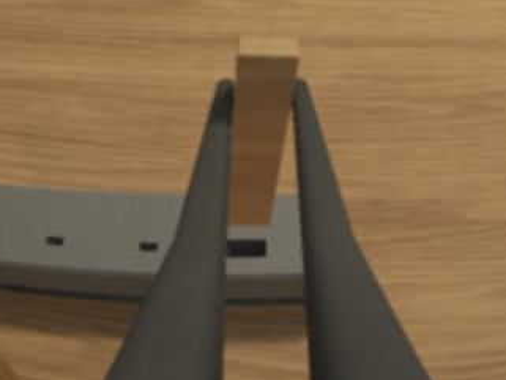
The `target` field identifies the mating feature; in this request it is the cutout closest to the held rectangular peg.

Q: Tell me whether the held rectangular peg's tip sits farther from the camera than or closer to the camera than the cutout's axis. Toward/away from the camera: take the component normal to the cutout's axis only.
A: closer

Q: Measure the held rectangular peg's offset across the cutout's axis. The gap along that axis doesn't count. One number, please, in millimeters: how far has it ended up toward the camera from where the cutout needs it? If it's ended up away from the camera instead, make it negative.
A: +7.2 mm

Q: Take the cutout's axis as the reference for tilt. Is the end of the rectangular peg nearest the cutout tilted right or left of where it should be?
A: left

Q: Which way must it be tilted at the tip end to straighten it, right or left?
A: right

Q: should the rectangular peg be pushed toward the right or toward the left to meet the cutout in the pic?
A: toward the left

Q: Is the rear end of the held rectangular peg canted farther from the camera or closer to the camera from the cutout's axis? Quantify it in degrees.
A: 1° farther

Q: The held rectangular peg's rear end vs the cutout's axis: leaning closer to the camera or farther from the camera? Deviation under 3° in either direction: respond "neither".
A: neither

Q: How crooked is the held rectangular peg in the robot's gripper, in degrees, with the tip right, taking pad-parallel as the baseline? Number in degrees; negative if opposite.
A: -4
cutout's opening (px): (246,248)
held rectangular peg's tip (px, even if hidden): (248,218)
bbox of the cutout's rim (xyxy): [226, 239, 266, 257]
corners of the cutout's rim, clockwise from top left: (227,239), (265,239), (266,257), (226,257)
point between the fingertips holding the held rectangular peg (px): (262,86)
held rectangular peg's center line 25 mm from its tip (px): (253,174)
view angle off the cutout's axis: 21°
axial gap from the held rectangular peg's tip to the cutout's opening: 42.0 mm
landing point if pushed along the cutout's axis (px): (251,268)
